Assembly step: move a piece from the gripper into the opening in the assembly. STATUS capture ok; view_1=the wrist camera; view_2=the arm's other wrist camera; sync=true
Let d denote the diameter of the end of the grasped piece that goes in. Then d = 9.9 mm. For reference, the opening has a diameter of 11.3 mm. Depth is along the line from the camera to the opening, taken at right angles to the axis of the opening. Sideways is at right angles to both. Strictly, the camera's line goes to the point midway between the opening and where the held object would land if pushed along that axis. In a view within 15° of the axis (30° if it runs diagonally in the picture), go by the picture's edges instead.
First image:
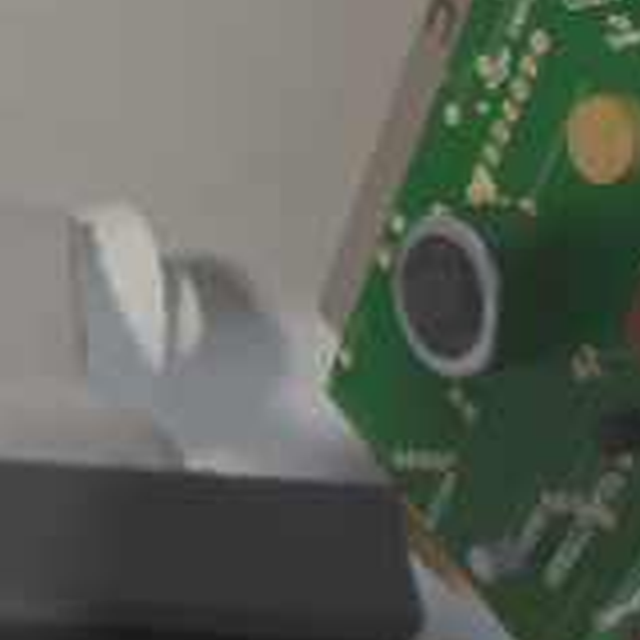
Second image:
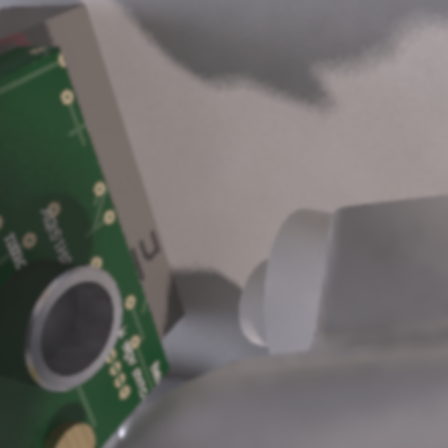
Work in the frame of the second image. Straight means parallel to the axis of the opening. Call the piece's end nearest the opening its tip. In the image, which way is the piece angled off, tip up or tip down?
Tip up
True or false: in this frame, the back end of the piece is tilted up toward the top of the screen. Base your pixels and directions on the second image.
False
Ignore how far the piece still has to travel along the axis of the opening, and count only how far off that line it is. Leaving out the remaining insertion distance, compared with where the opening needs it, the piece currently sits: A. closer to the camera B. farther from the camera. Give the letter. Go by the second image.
B
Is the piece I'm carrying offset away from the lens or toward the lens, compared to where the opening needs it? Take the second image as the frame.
It's offset away from the lens.
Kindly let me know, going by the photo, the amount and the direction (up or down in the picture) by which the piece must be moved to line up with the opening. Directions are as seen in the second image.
Down, 7.2 mm
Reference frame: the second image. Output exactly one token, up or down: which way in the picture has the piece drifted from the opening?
up
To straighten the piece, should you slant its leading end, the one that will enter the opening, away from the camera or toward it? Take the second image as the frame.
toward
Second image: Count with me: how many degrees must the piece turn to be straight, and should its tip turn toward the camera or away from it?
4 degrees, toward the camera.
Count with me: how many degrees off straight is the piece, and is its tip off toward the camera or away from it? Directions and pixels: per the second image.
4 degrees, away from the camera.
